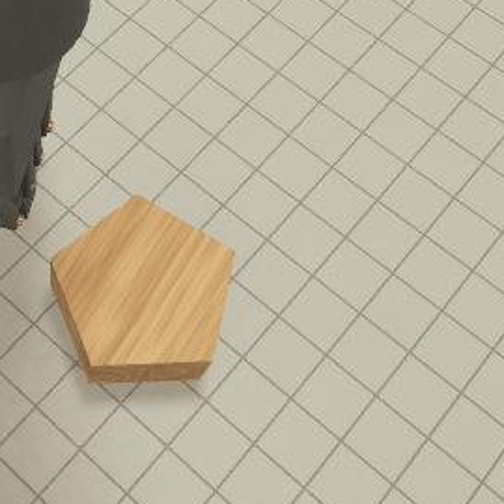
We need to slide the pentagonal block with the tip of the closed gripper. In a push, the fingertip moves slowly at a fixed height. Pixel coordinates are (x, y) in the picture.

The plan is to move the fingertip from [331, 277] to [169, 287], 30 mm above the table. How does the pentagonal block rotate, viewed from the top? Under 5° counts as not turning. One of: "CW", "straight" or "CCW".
straight
